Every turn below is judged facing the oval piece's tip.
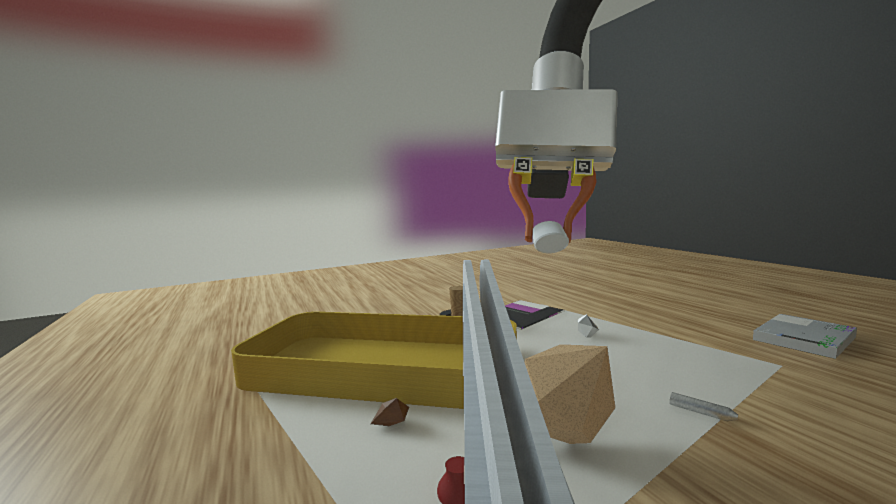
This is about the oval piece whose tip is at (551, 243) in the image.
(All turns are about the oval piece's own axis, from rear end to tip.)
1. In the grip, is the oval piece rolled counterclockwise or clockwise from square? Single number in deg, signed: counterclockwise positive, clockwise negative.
+12
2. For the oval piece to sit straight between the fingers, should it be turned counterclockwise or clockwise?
Clockwise
